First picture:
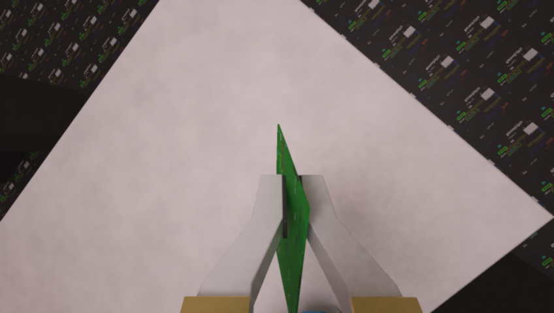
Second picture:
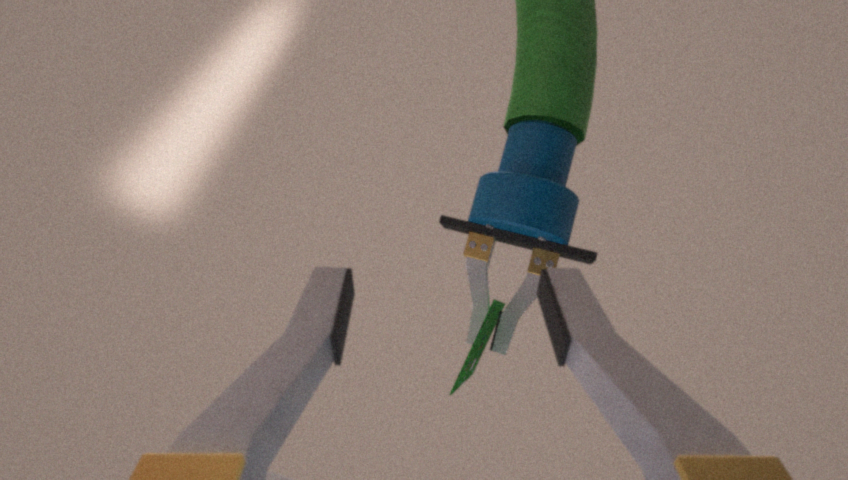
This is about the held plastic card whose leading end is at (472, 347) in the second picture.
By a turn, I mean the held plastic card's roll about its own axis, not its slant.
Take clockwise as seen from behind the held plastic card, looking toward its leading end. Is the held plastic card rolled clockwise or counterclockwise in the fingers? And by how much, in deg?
10.0° counterclockwise

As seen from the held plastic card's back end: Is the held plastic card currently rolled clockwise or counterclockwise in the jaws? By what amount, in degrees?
10.0° counterclockwise

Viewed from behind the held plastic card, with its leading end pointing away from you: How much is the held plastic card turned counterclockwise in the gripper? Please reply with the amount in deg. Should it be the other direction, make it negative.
10.0

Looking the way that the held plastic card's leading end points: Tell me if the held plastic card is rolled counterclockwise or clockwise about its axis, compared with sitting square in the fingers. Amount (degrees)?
10.0° counterclockwise
